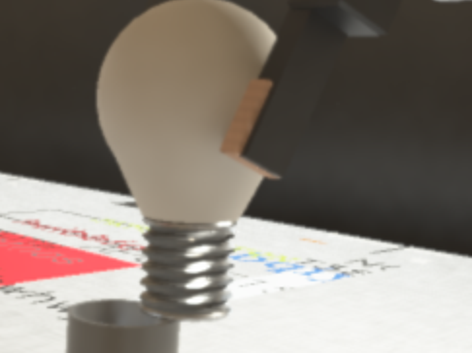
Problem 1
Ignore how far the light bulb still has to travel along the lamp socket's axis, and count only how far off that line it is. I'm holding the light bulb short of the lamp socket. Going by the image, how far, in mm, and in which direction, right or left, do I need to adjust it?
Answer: 16.3 mm, left
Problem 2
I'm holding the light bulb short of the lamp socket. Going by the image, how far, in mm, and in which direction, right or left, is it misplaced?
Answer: 16.3 mm, right
